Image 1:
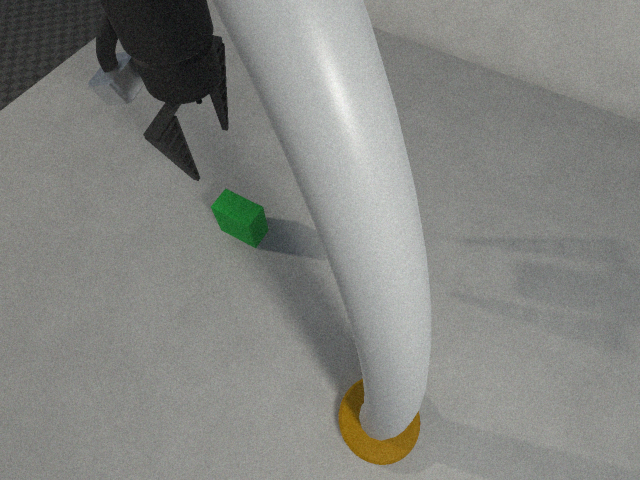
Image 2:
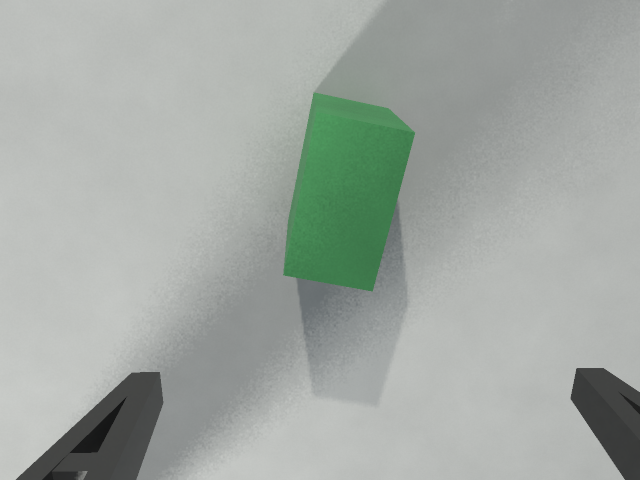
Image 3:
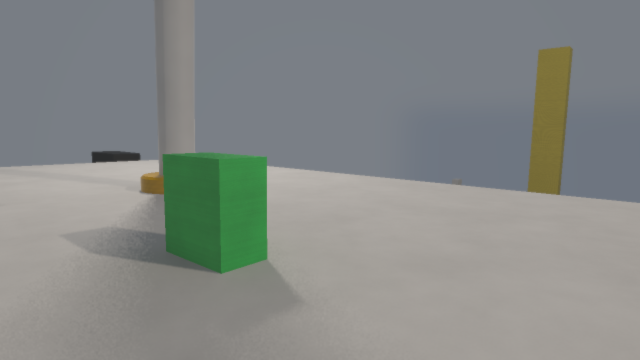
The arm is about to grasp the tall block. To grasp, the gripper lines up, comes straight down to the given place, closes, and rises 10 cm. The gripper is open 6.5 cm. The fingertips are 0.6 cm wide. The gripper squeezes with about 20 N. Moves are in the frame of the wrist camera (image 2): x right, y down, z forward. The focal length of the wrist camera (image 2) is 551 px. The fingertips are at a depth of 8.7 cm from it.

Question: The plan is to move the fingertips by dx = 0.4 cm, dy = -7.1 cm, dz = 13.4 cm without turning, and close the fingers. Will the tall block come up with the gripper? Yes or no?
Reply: Yes
